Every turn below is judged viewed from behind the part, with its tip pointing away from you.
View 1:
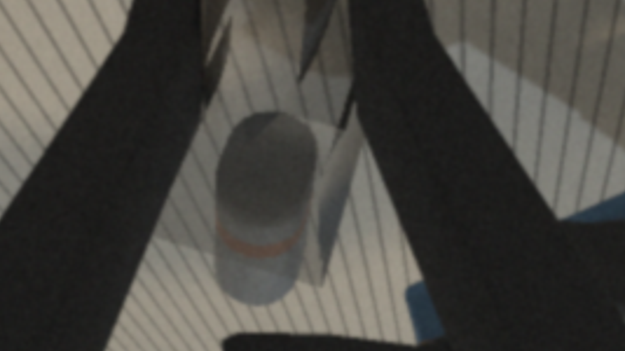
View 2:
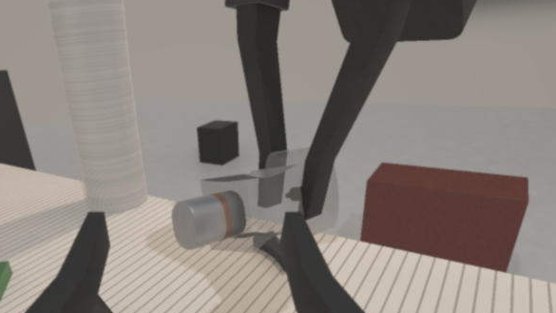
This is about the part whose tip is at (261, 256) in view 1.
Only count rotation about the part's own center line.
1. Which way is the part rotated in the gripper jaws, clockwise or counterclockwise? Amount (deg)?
Clockwise, 17 deg
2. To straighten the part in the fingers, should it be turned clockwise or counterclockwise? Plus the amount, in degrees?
Counterclockwise, 17 deg
